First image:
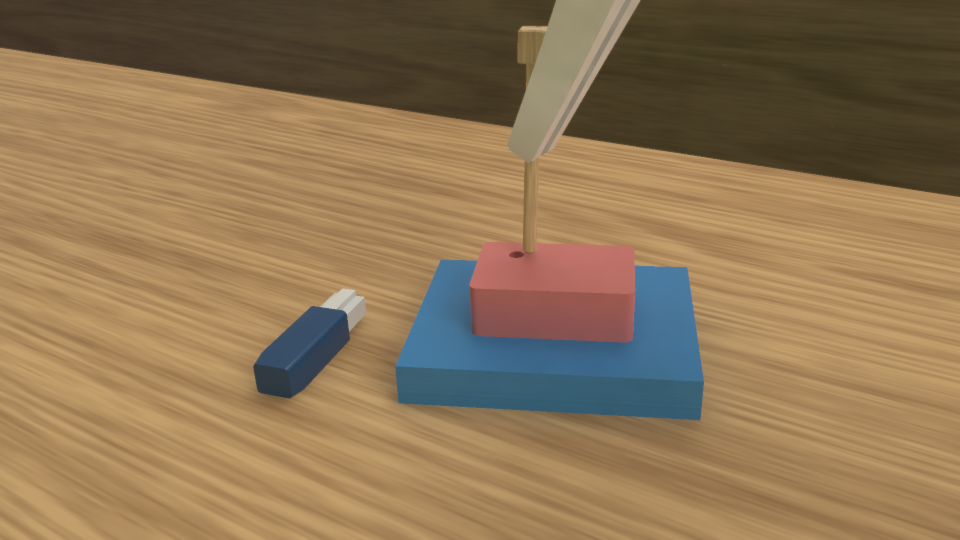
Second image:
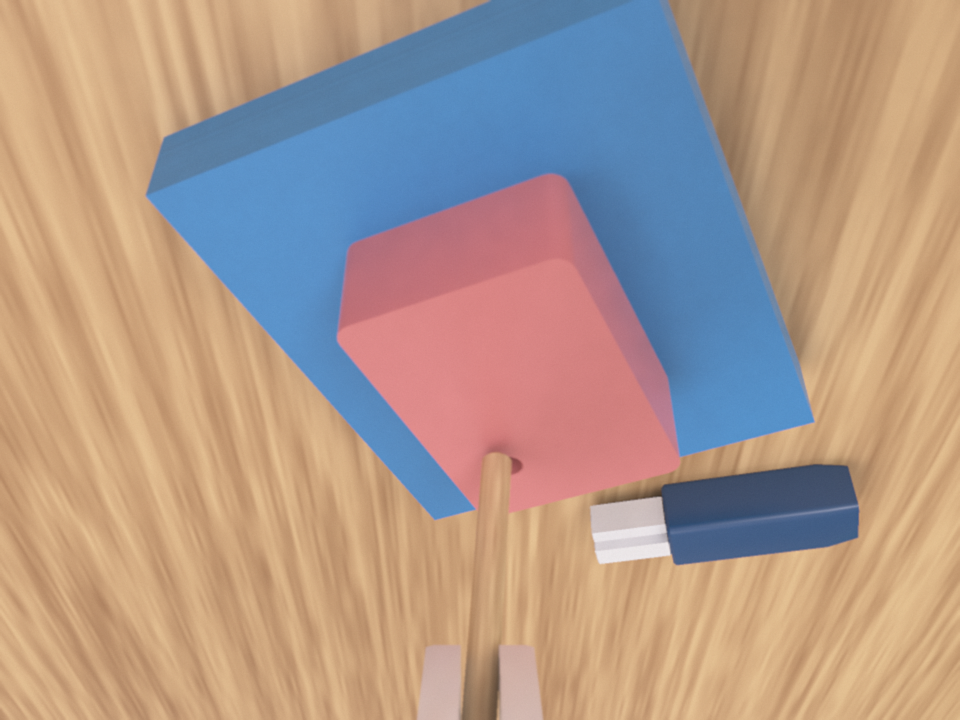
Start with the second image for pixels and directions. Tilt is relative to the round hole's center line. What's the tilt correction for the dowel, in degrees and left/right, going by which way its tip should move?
4° left
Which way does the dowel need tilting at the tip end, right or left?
Left
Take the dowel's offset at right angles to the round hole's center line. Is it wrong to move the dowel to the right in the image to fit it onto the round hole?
No
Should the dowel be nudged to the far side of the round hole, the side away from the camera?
Yes
